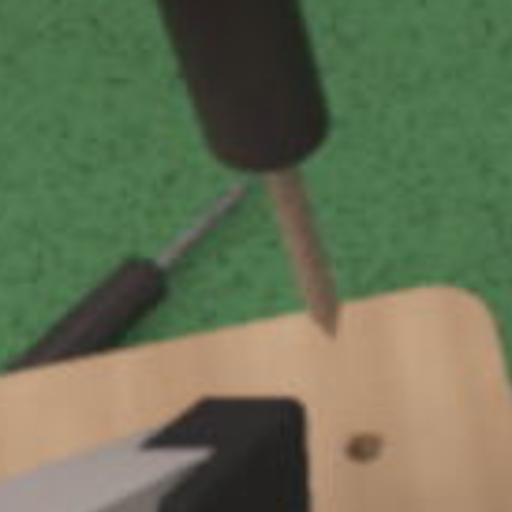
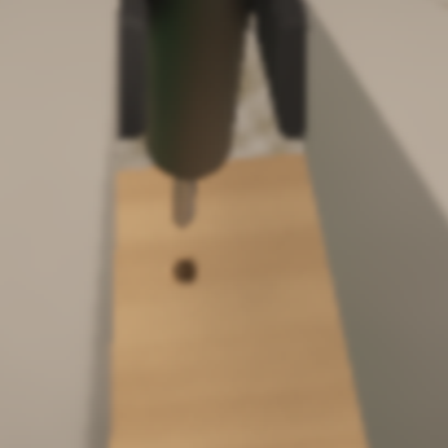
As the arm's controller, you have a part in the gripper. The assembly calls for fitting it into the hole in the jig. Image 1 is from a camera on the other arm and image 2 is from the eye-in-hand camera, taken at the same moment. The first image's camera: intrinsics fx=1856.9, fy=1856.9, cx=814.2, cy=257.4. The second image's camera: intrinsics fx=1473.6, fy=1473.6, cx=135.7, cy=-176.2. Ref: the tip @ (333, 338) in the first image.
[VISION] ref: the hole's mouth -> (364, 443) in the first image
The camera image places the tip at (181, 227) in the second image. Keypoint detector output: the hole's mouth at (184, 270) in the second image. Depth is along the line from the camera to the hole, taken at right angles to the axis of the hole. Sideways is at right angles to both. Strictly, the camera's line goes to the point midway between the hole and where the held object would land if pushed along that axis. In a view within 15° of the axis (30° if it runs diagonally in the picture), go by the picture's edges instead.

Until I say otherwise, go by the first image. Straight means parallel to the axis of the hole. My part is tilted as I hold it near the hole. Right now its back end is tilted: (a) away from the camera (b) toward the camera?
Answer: b
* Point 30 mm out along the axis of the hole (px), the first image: (295, 210)
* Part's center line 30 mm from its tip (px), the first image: (252, 77)
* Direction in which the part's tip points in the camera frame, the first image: [-0.03, 0.61, 0.79]
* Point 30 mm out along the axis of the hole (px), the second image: (180, 176)
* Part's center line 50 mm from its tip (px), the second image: (197, 18)
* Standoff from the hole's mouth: 14.6 mm
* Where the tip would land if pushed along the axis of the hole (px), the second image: (183, 270)
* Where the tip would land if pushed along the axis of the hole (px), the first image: (364, 442)
